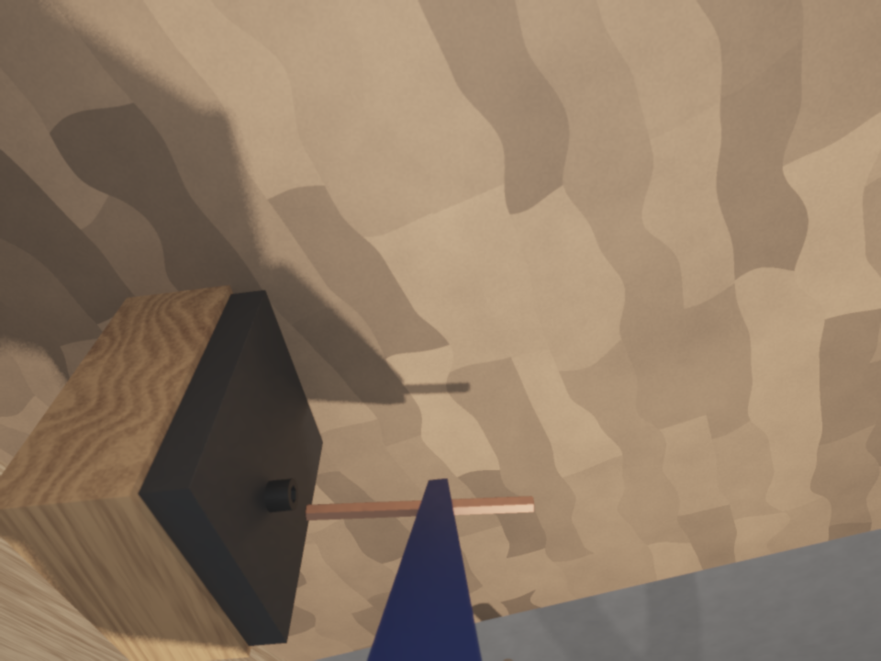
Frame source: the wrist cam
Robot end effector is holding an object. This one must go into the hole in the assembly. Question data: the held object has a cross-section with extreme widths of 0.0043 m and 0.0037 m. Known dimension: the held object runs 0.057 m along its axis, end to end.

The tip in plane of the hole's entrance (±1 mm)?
No
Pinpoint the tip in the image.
x=306, y=512
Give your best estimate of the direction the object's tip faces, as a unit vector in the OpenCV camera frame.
[-1.00, 0.04, -0.01]
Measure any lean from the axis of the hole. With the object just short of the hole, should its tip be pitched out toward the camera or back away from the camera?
Back away from the camera
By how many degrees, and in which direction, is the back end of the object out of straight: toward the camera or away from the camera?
5°, away from the camera
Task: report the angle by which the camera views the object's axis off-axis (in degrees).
77 degrees
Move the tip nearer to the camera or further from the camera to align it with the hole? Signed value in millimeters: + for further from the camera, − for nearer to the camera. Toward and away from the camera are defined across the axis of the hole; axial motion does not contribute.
+4
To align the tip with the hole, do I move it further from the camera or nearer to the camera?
Further
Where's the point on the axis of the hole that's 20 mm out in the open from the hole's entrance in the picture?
x=369, y=486
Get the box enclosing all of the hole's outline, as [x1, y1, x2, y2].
[290, 485, 296, 503]
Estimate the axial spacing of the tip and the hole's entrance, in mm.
4 mm
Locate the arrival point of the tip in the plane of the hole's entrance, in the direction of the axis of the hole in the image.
x=289, y=514
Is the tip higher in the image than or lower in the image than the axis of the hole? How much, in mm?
Lower, 5 mm
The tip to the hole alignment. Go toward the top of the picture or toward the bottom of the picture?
Up
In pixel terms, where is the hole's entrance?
x=293, y=494
